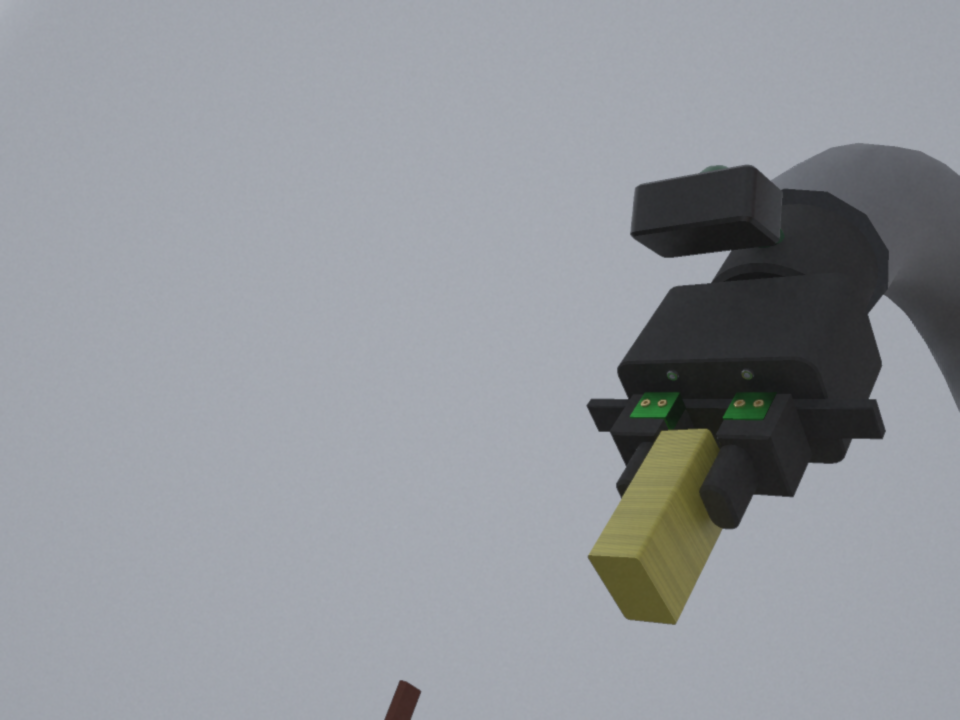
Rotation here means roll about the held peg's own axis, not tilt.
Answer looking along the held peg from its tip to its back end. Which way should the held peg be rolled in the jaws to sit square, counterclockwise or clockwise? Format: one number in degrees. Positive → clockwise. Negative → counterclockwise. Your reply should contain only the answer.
5
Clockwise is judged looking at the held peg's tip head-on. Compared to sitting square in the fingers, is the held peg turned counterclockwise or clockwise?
Counterclockwise
